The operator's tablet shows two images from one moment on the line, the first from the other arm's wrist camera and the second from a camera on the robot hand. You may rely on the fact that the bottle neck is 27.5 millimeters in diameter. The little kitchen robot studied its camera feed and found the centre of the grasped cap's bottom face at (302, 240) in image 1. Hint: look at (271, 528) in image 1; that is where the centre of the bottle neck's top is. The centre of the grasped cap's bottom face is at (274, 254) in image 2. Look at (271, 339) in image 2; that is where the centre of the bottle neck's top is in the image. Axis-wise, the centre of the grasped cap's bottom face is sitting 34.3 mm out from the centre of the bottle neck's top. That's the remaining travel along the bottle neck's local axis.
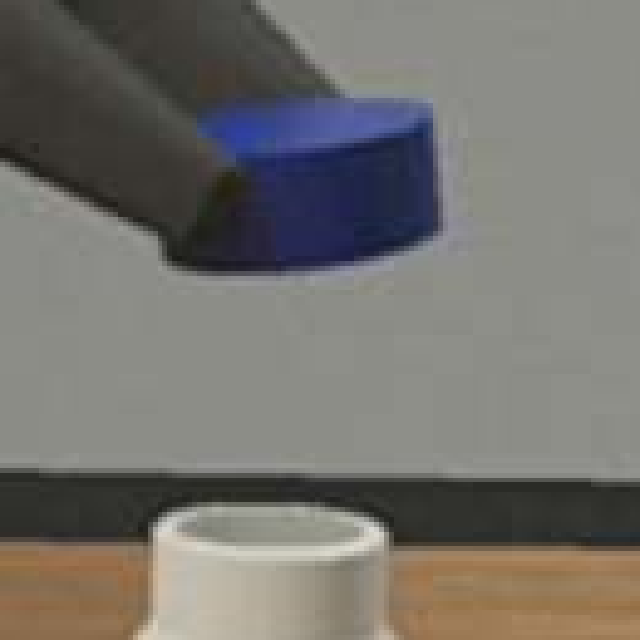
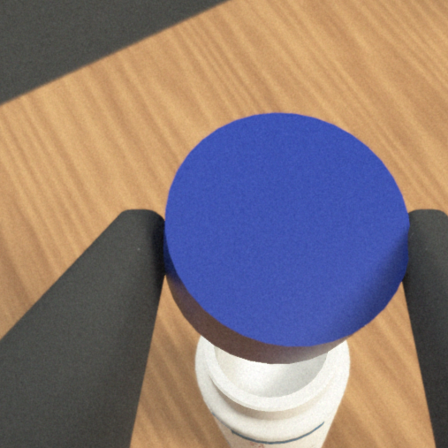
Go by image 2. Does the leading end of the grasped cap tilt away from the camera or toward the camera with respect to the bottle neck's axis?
away
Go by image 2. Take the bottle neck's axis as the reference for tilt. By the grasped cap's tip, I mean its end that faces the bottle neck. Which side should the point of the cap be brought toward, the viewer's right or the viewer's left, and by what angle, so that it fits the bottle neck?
The viewer's right, 10.3°
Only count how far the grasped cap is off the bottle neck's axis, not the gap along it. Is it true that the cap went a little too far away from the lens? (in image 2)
Yes
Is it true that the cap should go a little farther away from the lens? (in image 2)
No
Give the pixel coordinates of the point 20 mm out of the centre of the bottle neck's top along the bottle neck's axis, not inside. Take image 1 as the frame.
(276, 360)
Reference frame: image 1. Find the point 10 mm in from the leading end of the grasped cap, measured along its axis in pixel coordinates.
(292, 155)
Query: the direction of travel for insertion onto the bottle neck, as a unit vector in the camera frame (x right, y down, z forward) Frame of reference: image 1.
[-0.05, 0.98, 0.17]
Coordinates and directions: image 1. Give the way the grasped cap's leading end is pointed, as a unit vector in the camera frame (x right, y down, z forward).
[0.08, 0.95, 0.31]
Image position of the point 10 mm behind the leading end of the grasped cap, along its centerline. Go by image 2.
(286, 231)
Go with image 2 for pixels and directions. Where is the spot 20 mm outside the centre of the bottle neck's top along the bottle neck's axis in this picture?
(269, 306)
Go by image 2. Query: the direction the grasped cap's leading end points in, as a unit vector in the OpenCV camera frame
[-0.18, 0.34, 0.92]
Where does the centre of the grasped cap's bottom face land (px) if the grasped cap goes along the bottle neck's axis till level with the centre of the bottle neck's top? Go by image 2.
(276, 323)
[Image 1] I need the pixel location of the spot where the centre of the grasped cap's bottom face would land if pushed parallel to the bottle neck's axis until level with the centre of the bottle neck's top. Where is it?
(292, 533)
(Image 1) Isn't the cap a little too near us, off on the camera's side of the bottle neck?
Yes
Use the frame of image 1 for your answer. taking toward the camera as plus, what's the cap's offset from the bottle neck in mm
+2 mm
